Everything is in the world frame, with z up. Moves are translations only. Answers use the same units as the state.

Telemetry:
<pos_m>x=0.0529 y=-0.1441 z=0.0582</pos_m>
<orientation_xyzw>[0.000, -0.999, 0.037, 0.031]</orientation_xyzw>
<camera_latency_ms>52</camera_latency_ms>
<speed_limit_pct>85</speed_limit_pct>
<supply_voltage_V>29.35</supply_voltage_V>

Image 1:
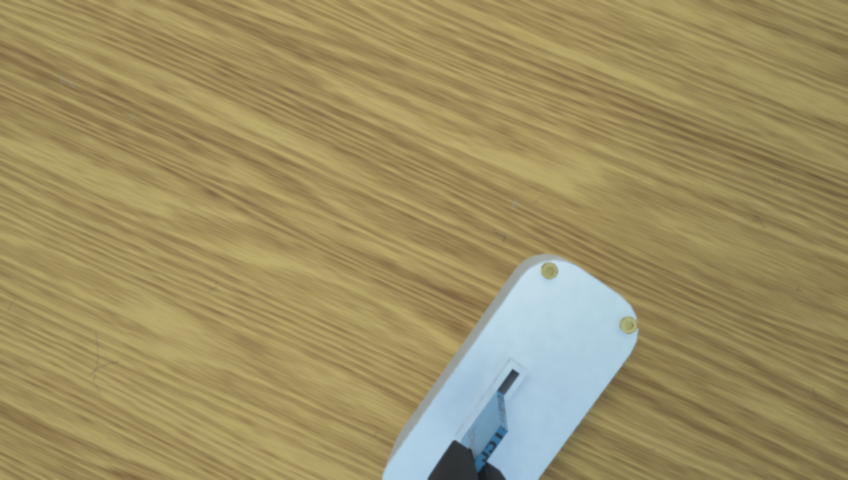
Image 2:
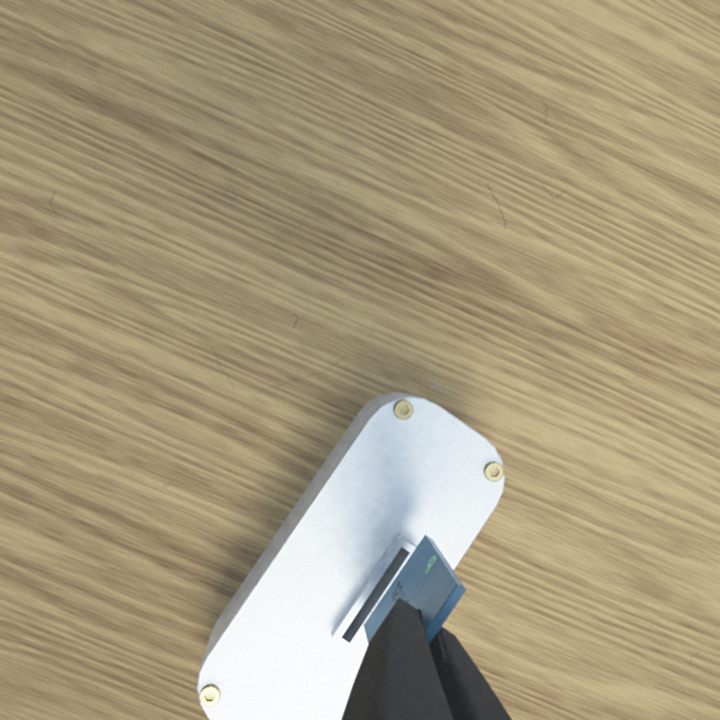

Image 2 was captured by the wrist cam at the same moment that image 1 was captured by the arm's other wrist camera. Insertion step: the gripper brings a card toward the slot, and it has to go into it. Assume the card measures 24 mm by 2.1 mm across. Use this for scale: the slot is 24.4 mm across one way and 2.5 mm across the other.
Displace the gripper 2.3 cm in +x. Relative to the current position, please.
x=0.0230 y=0.0000 z=0.0000
